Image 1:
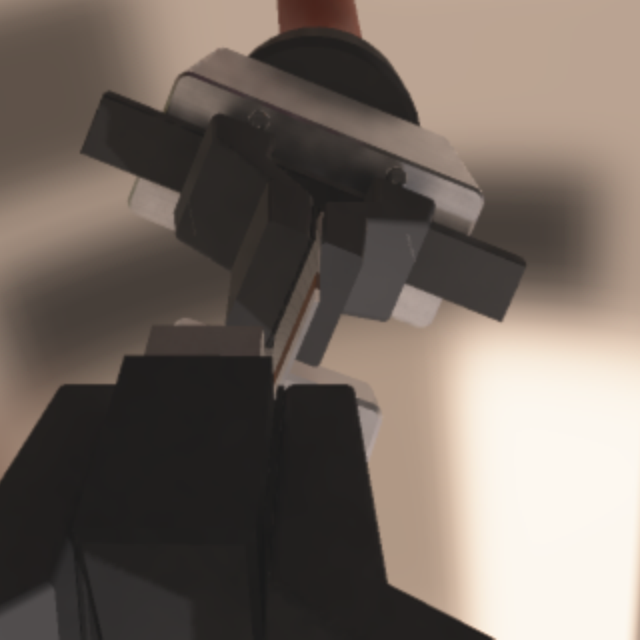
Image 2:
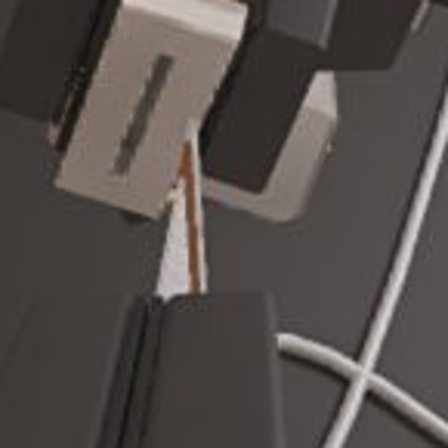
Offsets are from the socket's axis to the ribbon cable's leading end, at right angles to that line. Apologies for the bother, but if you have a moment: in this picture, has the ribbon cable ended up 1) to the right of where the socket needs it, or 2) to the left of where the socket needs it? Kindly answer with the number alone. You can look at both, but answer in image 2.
1
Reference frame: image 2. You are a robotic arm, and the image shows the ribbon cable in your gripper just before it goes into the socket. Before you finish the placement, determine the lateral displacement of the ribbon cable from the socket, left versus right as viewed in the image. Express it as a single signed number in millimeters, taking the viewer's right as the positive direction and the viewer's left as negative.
+8 mm
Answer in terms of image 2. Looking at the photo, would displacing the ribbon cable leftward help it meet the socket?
Yes
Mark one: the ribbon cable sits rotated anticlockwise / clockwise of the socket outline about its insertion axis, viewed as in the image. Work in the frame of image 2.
anticlockwise
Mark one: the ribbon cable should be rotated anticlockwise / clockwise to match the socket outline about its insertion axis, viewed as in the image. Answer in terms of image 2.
clockwise
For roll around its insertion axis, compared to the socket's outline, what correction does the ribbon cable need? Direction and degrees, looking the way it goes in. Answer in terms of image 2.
Clockwise 22°
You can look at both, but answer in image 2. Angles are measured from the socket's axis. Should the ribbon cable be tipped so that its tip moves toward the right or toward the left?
Its tip should move toward the right.
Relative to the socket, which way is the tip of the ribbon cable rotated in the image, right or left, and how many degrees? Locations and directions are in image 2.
Left, 2 degrees
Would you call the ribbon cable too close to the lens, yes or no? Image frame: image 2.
Yes
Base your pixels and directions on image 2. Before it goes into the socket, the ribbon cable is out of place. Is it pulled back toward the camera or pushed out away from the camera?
Pulled back
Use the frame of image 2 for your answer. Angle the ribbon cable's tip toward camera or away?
toward
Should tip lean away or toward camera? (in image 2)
toward
